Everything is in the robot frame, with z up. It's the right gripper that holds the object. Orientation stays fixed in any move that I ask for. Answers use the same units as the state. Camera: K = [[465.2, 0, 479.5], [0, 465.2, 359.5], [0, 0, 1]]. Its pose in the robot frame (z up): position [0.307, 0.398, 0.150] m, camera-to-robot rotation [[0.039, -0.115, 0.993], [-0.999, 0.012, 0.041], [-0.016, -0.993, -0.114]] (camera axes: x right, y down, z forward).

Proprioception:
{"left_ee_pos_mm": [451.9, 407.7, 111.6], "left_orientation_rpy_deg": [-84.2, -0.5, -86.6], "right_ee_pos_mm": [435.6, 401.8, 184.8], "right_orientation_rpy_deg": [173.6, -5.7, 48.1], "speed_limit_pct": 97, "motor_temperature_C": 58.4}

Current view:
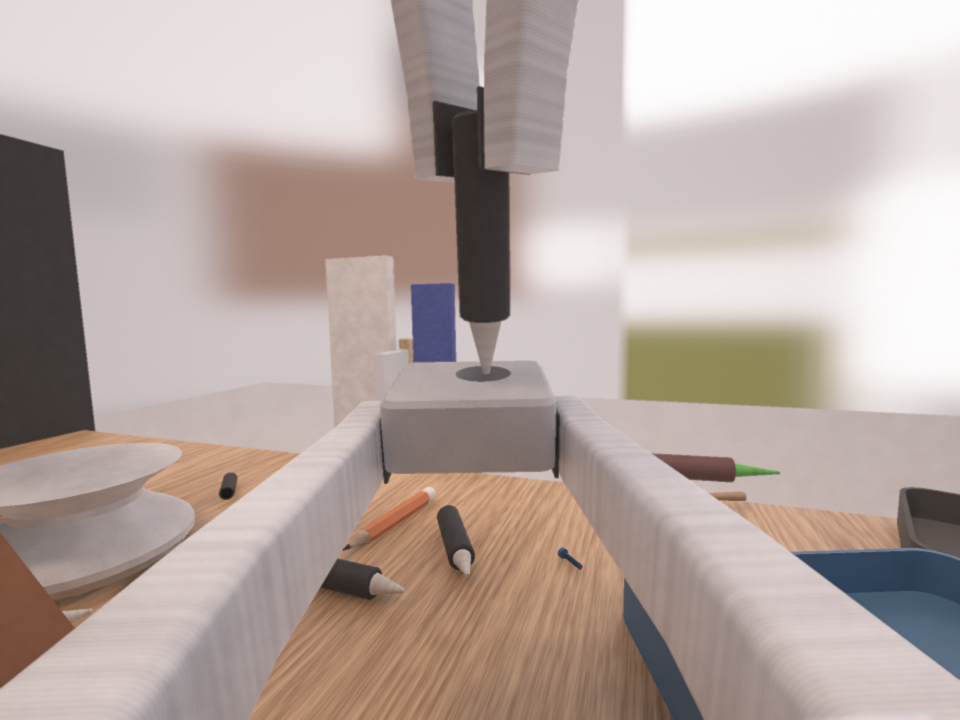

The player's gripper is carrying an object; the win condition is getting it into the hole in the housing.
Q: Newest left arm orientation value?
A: [-84.2, -0.5, -86.6]
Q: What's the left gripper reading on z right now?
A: 111.6
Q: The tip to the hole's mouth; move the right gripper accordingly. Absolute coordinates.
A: [442.1, 403.0, 183.8]
